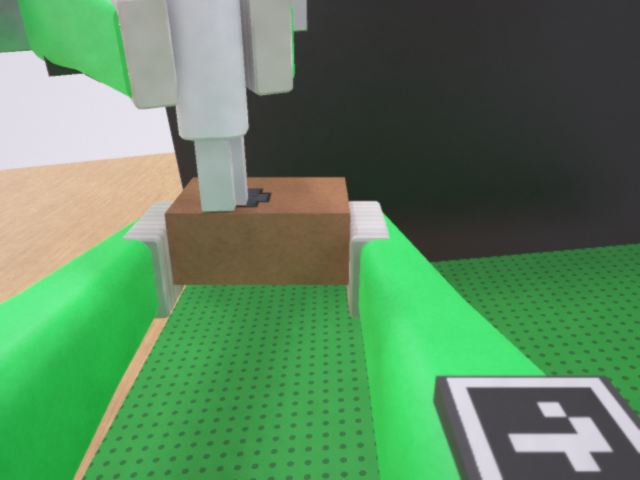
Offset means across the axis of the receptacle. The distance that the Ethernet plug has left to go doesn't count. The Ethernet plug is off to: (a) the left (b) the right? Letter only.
a

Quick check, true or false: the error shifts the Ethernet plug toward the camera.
True

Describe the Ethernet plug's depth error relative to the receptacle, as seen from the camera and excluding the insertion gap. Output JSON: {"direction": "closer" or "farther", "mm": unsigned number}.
{"direction": "closer", "mm": 4}

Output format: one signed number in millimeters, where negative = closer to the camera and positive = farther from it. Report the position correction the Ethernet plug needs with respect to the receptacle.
4
